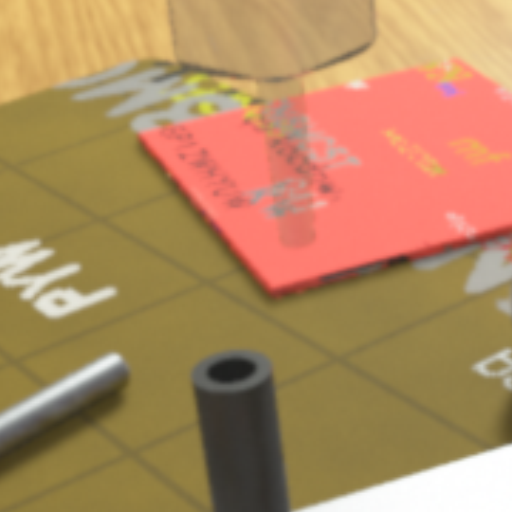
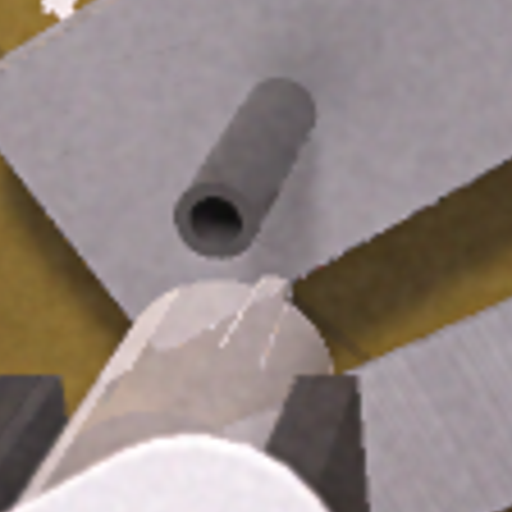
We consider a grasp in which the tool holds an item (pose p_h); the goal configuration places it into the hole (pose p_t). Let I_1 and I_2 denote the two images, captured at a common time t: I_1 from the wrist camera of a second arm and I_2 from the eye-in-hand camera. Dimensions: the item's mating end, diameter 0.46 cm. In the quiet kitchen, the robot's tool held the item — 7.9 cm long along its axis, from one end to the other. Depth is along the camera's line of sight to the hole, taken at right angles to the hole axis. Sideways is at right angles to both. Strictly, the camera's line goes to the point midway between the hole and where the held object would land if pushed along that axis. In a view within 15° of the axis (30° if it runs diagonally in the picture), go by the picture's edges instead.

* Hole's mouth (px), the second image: (215, 221)
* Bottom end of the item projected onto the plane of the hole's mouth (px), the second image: (302, 232)
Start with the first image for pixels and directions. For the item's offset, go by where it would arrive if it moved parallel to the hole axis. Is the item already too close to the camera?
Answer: Yes
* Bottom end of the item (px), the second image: (273, 292)
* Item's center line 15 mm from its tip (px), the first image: (282, 100)
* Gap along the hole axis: 16.0 mm
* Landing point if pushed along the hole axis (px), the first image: (313, 376)
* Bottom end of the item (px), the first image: (297, 241)
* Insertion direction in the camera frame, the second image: [0.00, -0.44, 0.90]
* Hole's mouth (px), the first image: (231, 370)
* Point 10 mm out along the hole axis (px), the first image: (219, 288)
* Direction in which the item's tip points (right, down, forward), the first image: [0.11, 0.86, 0.50]
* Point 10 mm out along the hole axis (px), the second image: (194, 257)
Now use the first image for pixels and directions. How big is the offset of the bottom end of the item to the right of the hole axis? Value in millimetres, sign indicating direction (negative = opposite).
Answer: 8.6
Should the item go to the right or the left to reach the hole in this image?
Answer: The left
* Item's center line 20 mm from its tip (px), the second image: (230, 376)
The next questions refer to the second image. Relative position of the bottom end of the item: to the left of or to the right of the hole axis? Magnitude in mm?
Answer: 8.6 mm right
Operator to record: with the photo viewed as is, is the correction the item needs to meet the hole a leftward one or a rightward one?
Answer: Leftward
